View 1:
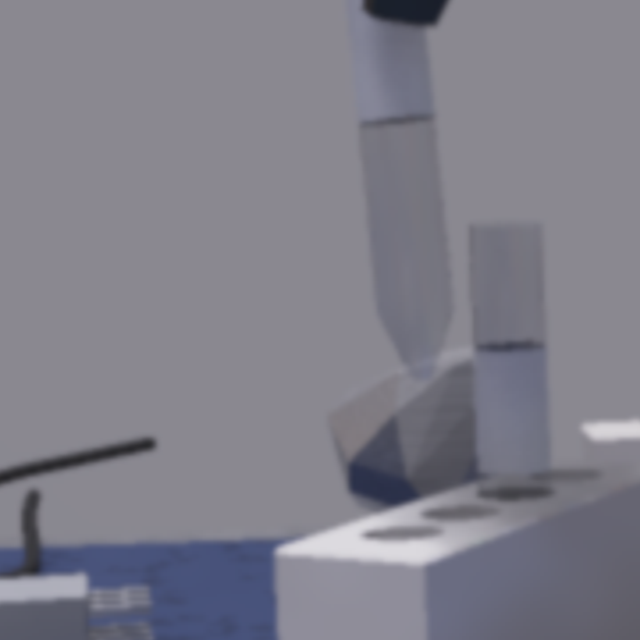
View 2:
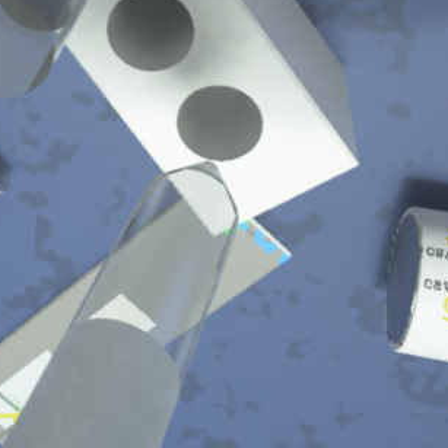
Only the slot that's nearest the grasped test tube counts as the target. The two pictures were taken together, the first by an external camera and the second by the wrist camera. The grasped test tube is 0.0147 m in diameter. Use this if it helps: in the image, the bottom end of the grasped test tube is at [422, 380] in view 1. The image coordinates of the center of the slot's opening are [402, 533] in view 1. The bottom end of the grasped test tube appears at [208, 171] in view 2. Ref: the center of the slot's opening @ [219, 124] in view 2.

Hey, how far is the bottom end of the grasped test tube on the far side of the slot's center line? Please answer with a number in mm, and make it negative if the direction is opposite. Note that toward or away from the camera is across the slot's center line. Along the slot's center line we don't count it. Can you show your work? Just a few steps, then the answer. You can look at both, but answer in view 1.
View 1: tip at [422, 380], slot at [402, 533]
View 2: tip at [208, 171], slot at [219, 124]
Let g be the gap along the axis, d the offset away from view 1's camera, and s the offset to the right in view 1
s ≈ 5.1 mm
In view 1 it looks 28.5 mm out along the axis: 0.98 g + 0.18 d = 28.5
In view 2 it looks -0.9 mm across the axis (right is positive): -0.94 d + 0.33 s = -0.9
Solving: g = 28.6 mm, d = 2.7 mm
So: +2.7
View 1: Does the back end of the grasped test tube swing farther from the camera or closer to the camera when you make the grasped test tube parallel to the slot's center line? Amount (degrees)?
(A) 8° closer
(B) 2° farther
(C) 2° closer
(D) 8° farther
A
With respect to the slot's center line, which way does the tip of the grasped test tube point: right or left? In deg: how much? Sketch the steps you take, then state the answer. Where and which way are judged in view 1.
Tip at [422, 380]
50 mm back along its center line: [396, 117]
If it were straight, that would be at [411, 116]
The difference has a component of 15.2 px left
At about 5.28 px/mm, that's 15.2 / 5.28 = 2.9 mm
Its back end leans asin(2.9 / 50) = 3° that way, so its tip points right
So: right, 3°
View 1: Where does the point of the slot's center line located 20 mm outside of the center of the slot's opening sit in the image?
[397, 428]
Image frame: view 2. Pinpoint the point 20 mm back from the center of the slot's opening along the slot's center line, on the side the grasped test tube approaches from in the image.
[213, 176]
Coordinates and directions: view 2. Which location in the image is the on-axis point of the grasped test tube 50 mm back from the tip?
[115, 374]
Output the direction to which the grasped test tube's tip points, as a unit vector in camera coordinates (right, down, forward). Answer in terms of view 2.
[0.39, -0.41, 0.83]
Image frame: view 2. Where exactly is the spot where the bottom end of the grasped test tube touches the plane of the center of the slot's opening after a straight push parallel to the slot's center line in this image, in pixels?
[217, 96]
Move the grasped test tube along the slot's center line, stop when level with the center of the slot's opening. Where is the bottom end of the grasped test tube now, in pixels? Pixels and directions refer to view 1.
[428, 529]
